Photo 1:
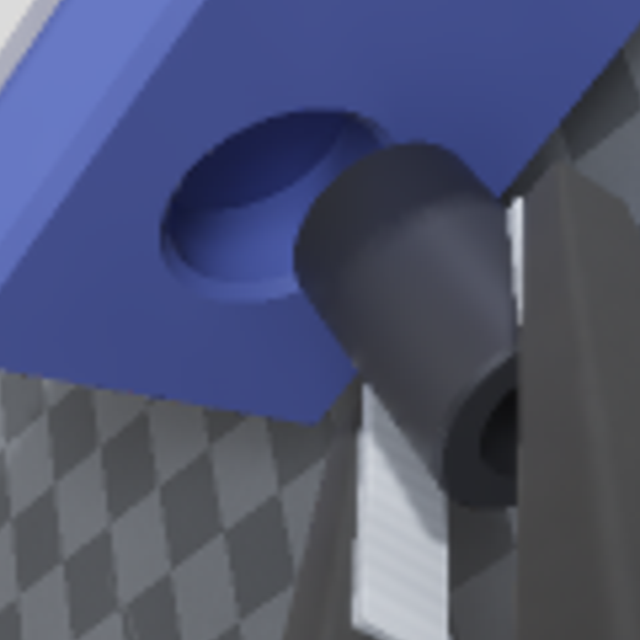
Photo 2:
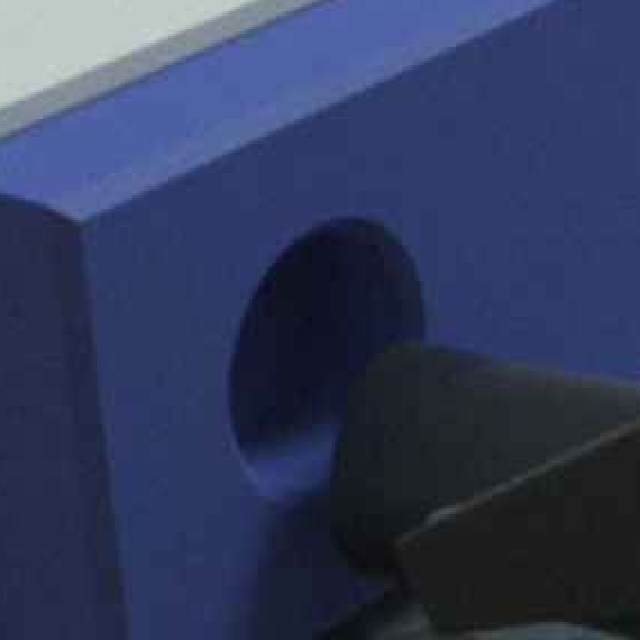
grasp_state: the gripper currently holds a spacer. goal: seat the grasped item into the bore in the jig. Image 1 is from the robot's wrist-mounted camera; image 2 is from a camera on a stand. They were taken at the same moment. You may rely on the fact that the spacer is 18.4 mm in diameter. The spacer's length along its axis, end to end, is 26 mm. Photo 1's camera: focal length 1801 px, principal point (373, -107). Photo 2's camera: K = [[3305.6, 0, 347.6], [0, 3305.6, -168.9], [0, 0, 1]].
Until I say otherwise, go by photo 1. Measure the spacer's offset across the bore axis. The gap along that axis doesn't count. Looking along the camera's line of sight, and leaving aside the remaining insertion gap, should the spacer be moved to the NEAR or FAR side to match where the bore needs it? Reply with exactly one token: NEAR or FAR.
NEAR
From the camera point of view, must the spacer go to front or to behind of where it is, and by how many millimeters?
To front, 5.4 mm
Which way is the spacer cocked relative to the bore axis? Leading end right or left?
left
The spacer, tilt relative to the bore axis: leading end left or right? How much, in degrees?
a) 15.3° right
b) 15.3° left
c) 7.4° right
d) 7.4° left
d
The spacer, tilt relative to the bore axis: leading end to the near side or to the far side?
far side
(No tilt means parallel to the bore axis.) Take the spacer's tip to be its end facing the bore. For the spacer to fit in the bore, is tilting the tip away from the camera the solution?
No
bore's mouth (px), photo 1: (284, 208)
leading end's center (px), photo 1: (386, 229)
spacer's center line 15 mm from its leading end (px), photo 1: (470, 335)
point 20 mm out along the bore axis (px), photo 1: (367, 380)
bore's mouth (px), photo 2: (330, 363)
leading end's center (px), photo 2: (393, 459)
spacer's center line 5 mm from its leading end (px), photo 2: (448, 470)
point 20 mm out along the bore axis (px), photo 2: (533, 421)
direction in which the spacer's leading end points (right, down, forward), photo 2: [-0.84, -0.08, 0.54]
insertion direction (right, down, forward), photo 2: [-0.75, -0.11, 0.66]
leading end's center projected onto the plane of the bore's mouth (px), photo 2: (363, 449)
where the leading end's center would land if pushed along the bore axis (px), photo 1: (373, 205)
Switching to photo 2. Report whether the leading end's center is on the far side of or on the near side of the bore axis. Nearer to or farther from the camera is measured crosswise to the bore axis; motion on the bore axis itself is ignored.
far side
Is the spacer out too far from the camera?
Yes
